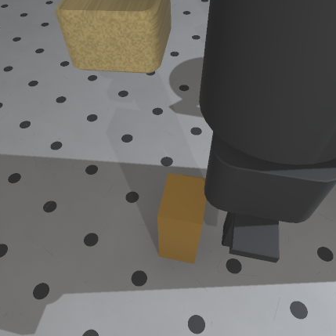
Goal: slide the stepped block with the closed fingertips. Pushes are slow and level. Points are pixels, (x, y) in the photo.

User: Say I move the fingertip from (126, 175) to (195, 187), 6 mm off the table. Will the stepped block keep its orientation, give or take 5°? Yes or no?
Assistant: No
